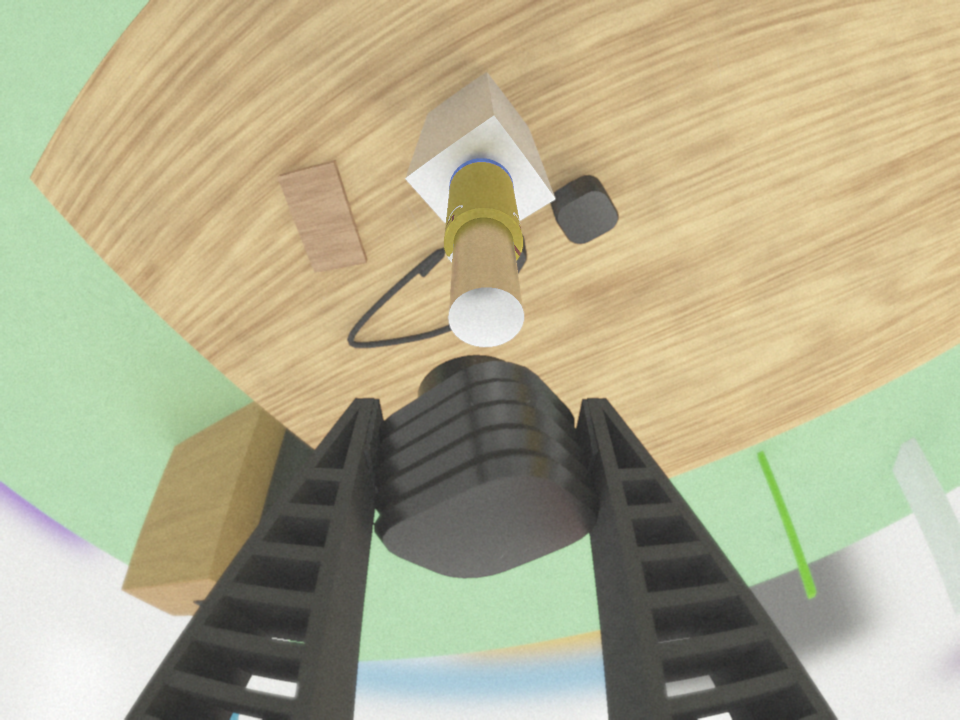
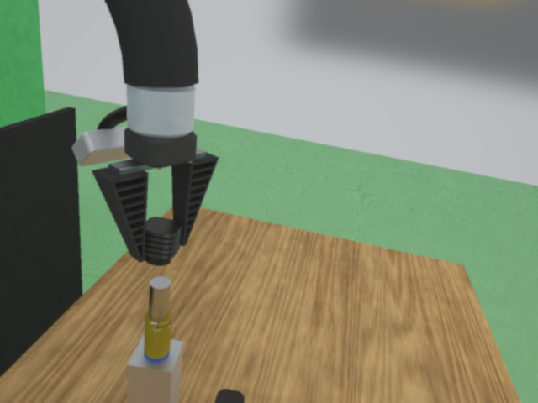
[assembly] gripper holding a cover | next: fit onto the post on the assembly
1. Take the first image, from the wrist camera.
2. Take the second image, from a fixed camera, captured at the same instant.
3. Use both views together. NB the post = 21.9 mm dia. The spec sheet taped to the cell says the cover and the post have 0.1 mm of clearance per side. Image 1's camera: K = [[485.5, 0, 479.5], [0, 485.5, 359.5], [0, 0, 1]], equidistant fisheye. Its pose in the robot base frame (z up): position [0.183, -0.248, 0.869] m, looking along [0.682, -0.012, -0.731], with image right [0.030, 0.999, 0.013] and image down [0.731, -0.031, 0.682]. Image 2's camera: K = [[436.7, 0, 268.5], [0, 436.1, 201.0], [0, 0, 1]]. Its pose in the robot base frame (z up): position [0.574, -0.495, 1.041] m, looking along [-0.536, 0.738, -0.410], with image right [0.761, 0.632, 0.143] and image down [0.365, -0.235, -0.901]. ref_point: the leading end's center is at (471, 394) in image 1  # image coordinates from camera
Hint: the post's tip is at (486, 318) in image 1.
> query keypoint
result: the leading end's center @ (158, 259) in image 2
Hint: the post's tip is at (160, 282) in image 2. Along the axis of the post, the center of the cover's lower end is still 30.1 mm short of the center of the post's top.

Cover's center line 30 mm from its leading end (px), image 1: (486, 499)
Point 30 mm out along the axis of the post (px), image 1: (489, 394)
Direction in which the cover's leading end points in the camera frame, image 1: [-0.11, -0.66, 0.74]
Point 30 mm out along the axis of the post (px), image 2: (161, 258)
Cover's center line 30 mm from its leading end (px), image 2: (161, 233)
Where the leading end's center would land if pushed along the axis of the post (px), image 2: (156, 284)
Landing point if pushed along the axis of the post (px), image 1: (471, 318)

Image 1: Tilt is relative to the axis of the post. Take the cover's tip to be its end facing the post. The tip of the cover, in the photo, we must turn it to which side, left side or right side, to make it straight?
right

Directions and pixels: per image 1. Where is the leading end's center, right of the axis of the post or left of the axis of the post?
Left

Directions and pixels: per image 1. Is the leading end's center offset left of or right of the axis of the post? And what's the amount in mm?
Left, 4 mm

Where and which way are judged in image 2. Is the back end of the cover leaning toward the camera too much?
No

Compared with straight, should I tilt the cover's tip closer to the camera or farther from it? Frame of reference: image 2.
Farther from the camera.
